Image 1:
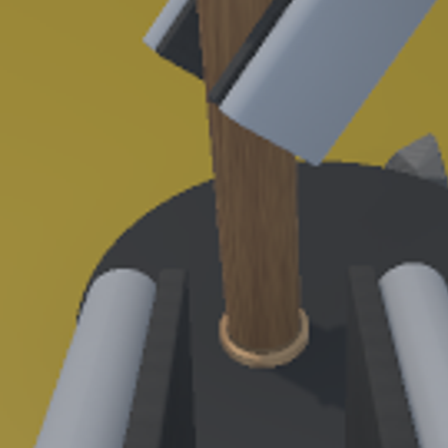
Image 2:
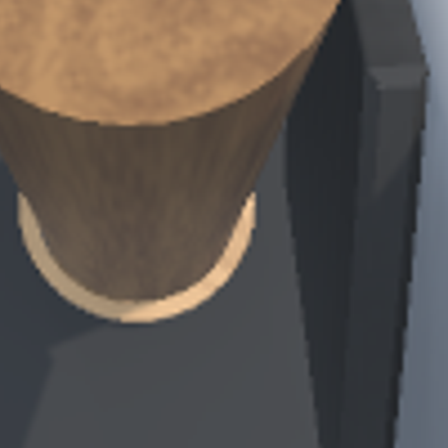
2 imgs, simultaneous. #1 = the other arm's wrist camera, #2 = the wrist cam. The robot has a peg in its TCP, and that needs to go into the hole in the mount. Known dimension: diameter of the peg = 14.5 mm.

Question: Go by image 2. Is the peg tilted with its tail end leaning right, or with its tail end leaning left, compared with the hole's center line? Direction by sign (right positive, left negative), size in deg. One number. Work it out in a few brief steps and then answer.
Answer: Tip at (138, 204)
50 mm back along its center line: (135, 80)
If it were straight, that would be at (136, 76)
The difference has a component of 1.1 px left
At about 21.1 px/mm, that's 1.1 / 21.1 = 0.1 mm
Its tail end leans asin(0.1 / 50) = 0° that way
So: 0

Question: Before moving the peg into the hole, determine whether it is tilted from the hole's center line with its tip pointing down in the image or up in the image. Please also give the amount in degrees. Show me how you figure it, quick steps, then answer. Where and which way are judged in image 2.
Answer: Tip at (138, 204)
50 mm back along its center line: (135, 80)
If it were straight, that would be at (136, 76)
The difference has a component of 3.6 px down in the image
At about 20.52 px/mm, that's 3.6 / 20.52 = 0.2 mm
Its tail end leans asin(0.2 / 50) = 0° that way
So: 0°
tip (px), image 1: (263, 321)
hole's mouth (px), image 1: (264, 326)
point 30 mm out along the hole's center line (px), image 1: (256, 210)
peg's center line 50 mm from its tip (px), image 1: (251, 113)
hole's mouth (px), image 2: (136, 204)
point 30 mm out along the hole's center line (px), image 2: (135, 143)
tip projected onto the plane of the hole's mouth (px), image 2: (138, 205)
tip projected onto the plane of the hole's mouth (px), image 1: (264, 325)
